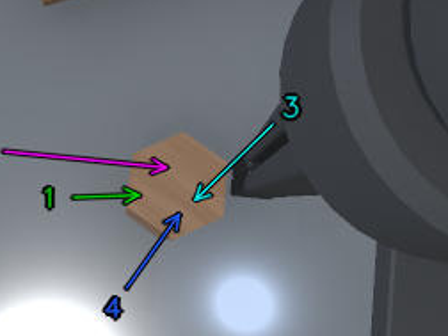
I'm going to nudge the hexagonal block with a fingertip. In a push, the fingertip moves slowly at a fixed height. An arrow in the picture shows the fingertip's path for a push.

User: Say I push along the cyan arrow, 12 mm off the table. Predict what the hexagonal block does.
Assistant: It slides, and turns clockwise by about 30° (seen from above).
